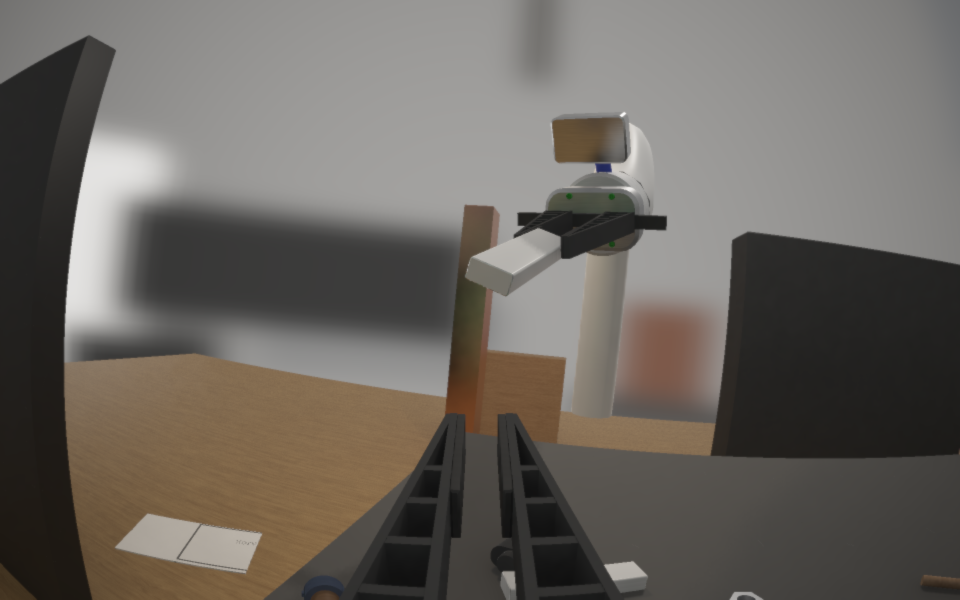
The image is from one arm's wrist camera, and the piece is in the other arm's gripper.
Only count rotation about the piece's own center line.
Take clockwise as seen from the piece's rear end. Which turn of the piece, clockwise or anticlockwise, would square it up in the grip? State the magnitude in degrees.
20 deg clockwise
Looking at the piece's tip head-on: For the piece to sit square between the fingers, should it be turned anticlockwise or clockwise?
anticlockwise
